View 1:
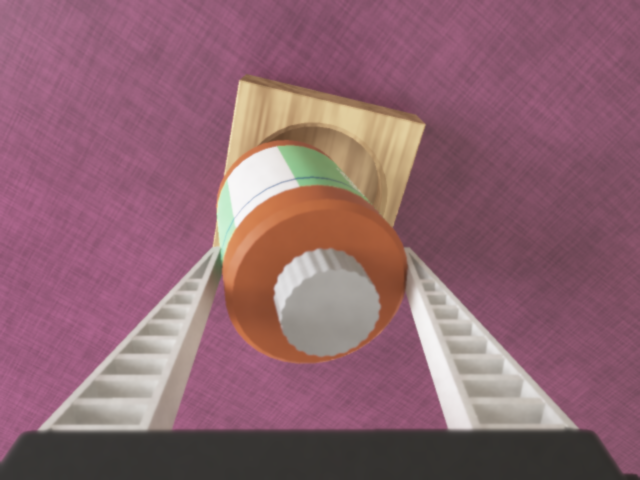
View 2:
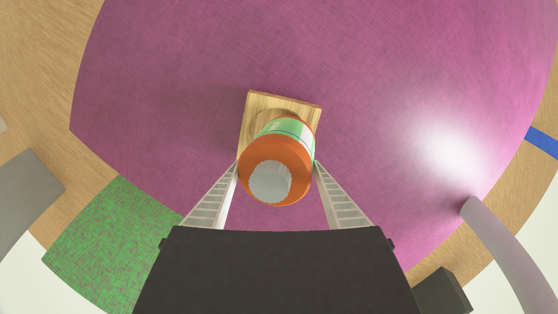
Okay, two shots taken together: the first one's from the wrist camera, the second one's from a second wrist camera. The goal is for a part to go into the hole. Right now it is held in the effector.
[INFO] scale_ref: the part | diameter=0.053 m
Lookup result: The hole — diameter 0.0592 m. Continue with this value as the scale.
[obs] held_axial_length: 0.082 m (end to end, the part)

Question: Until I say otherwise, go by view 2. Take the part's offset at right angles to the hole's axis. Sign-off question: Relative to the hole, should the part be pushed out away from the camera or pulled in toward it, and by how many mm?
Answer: In toward the camera, 1.7 mm

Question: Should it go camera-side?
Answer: Yes.

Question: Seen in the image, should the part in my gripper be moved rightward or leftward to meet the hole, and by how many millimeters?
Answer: Leftward, 11.9 mm

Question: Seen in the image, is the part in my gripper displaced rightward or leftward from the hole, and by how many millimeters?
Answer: Rightward, 11.9 mm

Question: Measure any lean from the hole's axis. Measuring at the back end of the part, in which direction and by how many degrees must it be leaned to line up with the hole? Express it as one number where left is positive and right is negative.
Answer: -12°

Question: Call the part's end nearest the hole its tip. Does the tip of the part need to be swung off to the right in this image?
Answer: No.
